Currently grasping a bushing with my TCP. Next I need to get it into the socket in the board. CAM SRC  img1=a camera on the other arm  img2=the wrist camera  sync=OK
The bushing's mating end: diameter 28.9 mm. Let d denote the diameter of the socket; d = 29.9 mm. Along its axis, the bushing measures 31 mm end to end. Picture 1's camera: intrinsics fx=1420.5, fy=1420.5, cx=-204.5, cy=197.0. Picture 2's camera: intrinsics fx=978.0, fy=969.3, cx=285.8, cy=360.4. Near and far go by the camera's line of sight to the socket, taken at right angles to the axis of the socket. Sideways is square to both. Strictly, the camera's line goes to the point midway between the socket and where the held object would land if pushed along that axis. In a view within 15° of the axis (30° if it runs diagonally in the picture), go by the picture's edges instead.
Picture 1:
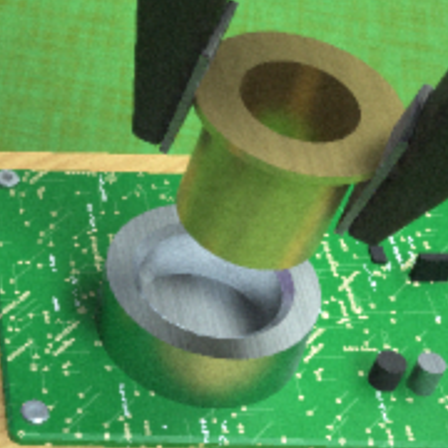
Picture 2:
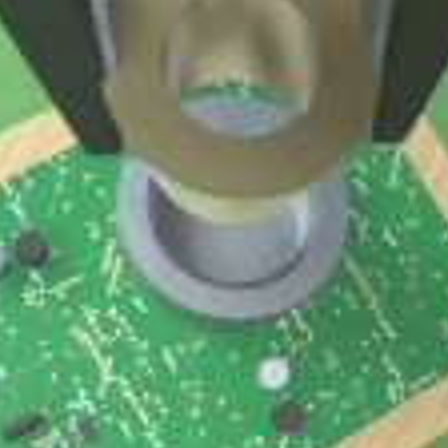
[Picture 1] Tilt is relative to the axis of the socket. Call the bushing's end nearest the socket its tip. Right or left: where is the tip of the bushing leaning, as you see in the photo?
left
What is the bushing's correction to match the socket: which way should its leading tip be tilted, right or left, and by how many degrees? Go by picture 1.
Right, 4 degrees
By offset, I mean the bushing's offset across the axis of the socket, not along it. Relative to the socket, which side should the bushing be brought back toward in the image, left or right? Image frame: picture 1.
Left
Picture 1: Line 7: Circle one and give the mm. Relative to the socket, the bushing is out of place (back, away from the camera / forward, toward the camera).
Forward, toward the camera, 4.0 mm
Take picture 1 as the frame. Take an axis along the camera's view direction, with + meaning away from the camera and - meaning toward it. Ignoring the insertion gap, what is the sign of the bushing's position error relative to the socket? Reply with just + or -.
-
